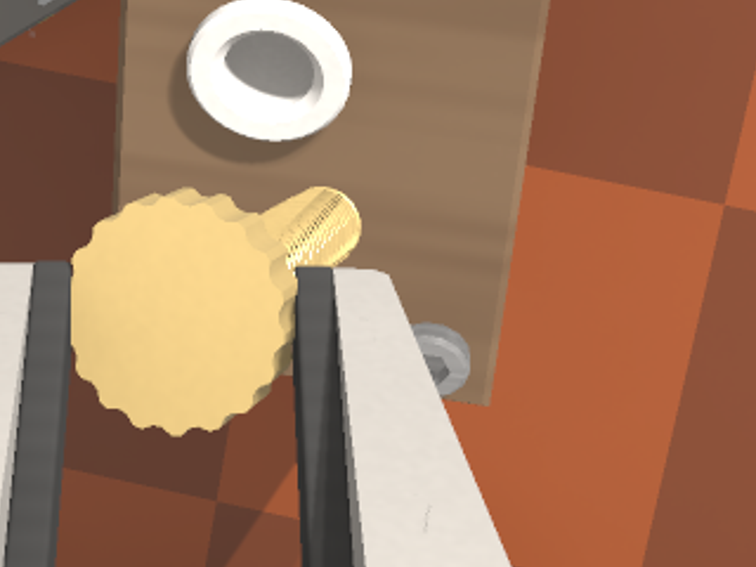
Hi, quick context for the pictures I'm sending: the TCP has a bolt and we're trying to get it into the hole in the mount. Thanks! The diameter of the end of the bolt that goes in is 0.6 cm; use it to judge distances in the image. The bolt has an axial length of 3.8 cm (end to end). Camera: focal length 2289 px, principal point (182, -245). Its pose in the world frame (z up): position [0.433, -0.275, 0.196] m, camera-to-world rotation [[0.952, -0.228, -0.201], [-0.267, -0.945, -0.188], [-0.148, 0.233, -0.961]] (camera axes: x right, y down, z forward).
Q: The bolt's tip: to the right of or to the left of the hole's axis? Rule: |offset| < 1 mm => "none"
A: right
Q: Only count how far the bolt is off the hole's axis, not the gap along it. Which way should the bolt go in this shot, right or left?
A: It should go left.
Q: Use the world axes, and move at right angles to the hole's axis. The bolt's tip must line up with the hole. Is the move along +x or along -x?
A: -x
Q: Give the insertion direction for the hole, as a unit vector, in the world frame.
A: [0.09, 0.23, -0.97]
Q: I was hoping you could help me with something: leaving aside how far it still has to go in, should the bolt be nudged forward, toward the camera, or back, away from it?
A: forward
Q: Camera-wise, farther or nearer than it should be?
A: Farther
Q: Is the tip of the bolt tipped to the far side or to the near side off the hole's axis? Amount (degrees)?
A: far side, 28.4°
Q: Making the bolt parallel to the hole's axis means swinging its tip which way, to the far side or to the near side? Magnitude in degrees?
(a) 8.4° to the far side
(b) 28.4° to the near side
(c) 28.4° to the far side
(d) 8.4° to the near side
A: b
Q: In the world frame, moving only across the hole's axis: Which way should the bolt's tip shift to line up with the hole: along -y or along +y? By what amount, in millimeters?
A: +y, 9 mm
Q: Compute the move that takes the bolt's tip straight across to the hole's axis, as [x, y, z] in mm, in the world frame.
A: [-3.0, 8.9, 1.8]
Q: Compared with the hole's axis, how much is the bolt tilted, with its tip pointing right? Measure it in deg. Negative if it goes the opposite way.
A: 13.4
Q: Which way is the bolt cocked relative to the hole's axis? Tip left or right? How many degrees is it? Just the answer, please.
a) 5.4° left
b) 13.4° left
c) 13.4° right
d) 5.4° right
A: c
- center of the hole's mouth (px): (267, 77)
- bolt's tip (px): (324, 224)
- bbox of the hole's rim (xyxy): [221, 39, 312, 114]
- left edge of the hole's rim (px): (222, 68)
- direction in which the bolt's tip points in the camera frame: [0.31, 0.05, 0.95]
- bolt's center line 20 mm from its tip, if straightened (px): (292, 411)
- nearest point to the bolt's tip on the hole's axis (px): (253, 136)
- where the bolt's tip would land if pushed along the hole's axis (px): (335, 163)
